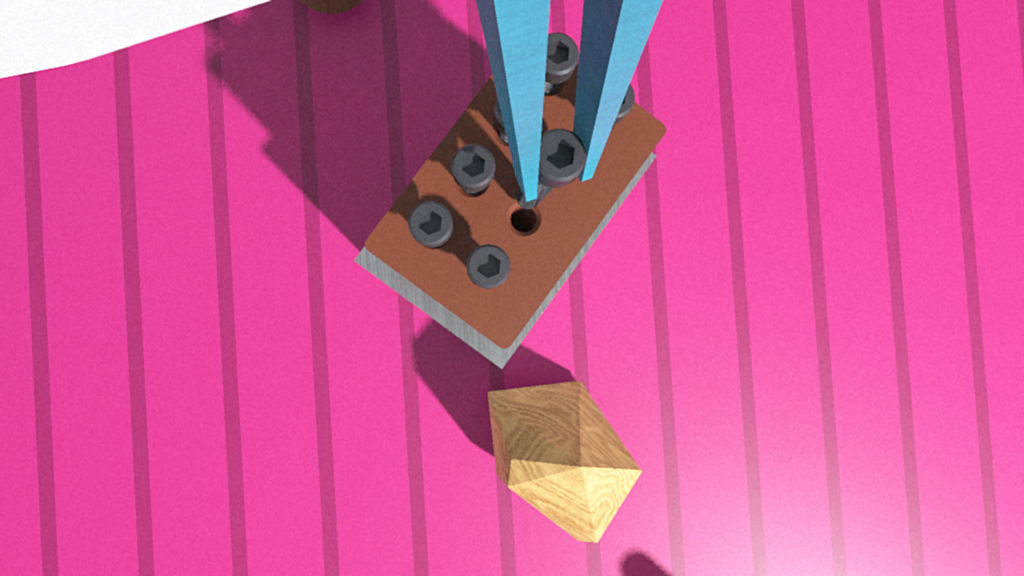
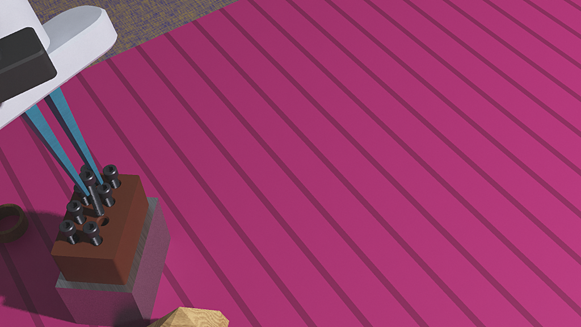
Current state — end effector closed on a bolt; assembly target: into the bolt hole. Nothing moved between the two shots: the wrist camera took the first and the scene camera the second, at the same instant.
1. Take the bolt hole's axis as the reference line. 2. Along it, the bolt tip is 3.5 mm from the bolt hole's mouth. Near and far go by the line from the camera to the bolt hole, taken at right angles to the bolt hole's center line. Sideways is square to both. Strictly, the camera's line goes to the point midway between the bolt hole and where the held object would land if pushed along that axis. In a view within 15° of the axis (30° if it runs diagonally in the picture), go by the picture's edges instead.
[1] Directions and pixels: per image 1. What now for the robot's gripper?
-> Tilt the bolt's top 2 degrees left, pivoting on its tip. Shift the bolt 0.9 mm left and 6.3 mm down in the image. Then push it straight in.
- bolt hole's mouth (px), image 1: (524, 218)
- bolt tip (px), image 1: (528, 196)
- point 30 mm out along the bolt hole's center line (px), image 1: (535, 202)
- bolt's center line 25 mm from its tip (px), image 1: (541, 179)
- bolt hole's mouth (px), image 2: (102, 221)
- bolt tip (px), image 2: (100, 213)
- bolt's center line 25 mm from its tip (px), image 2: (93, 194)
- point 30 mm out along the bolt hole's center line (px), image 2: (93, 200)
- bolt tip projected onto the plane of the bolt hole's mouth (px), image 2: (101, 215)
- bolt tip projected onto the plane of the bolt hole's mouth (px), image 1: (526, 198)
